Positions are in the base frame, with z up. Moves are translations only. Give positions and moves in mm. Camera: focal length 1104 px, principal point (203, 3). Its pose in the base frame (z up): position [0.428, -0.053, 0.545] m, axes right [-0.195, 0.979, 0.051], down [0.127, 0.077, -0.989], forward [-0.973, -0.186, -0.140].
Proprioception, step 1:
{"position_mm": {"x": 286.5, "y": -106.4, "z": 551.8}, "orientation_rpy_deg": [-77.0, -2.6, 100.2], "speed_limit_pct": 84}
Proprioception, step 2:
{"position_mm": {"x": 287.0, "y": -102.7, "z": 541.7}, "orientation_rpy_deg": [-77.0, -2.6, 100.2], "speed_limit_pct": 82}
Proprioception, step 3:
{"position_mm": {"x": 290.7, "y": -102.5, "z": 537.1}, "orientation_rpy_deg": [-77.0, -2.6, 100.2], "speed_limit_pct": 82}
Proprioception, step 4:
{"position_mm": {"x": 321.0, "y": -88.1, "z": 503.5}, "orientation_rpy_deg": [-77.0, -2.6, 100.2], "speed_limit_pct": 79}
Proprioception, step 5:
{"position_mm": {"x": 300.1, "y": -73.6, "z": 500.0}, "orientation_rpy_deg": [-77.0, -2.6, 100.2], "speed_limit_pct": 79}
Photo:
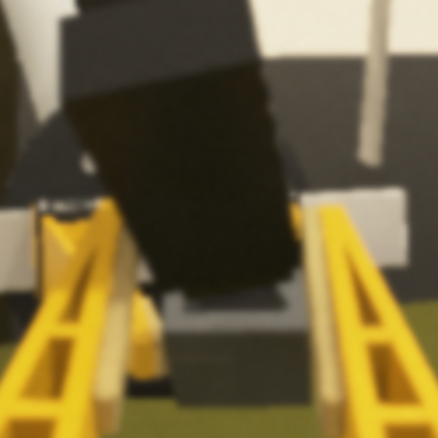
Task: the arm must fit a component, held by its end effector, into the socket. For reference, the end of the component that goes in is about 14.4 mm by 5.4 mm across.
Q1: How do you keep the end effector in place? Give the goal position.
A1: {"x": 300.1, "y": -73.6, "z": 500.0}
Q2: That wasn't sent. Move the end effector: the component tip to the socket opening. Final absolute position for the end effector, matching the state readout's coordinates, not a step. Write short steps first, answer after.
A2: Now at {"x": 300.1, "y": -73.6, "z": 500.0}
Move by {"x": -13.0, "y": -2.1, "z": -8.0}
x: 300.1 - 13.0 = 287.1
y: -73.6 - 2.1 = -75.7
z: 500.0 - 8.0 = 492.0
Final answer: {"x": 287.1, "y": -75.7, "z": 492.0}
